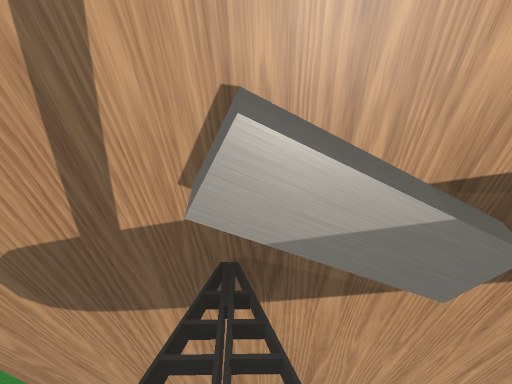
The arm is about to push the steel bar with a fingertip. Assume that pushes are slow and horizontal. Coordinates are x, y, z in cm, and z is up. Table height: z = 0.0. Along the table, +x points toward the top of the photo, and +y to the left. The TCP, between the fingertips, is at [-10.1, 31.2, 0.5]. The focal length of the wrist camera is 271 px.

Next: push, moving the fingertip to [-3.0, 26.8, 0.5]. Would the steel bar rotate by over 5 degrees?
Yes.
